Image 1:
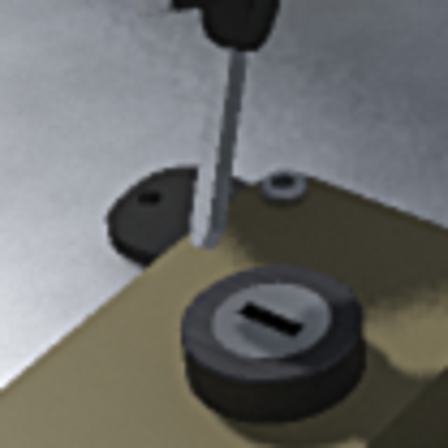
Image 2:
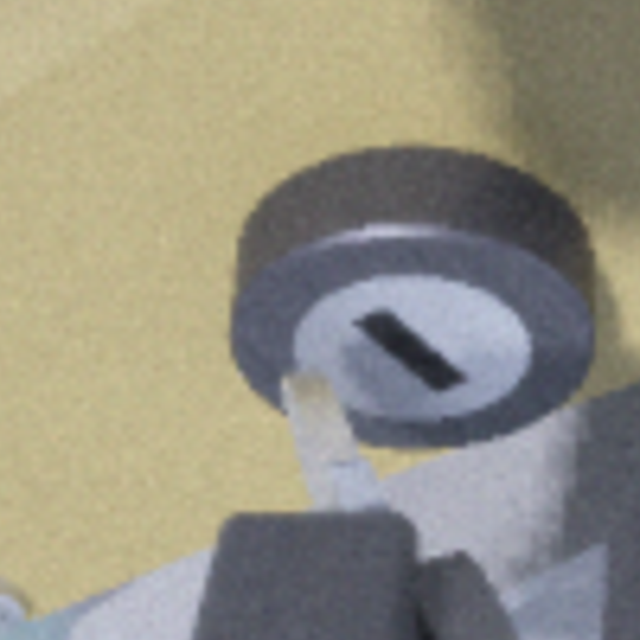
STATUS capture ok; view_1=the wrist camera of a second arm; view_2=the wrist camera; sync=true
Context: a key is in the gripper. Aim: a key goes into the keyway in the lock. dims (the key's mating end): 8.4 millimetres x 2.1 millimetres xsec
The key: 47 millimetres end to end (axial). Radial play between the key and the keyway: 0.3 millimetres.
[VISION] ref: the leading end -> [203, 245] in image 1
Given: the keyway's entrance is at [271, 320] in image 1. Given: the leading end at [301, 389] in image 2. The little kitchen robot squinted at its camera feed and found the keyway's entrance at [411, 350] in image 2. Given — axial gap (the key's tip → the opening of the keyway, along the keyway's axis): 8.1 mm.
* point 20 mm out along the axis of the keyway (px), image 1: [256, 184]
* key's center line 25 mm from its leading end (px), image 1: [230, 40]
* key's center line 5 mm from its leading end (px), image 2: [323, 439]
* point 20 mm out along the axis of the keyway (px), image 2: [402, 636]
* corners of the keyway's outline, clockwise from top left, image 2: [349, 321], [385, 305], [471, 379], [436, 393]
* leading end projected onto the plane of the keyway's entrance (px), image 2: [309, 278]
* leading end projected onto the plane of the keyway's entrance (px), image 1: [210, 298]
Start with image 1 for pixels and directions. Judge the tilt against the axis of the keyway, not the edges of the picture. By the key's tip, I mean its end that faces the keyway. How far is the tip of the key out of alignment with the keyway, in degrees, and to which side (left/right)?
13.5 degrees, left
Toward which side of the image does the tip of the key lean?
Left
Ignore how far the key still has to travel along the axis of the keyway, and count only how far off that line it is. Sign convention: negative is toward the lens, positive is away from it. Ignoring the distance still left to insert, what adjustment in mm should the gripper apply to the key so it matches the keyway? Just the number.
-6
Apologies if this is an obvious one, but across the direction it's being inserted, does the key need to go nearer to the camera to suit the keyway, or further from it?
nearer
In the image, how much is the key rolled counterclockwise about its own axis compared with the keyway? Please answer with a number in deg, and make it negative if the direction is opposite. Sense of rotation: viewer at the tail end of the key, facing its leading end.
-33.7
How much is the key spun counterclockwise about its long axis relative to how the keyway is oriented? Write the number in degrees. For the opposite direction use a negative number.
-33.7
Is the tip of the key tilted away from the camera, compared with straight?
No
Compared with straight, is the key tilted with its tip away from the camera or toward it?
It's tilted with its tip toward the camera.
